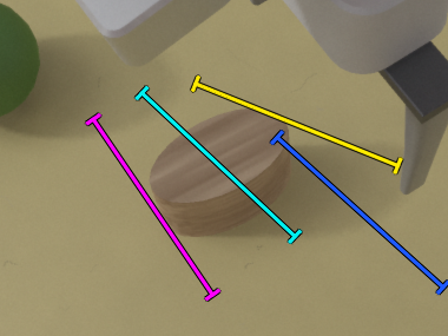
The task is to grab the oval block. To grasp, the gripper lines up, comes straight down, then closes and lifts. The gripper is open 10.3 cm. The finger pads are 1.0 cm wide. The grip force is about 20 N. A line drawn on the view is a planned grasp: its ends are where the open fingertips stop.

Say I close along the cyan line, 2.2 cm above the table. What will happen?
It's held firmly, and lifts cleanly.
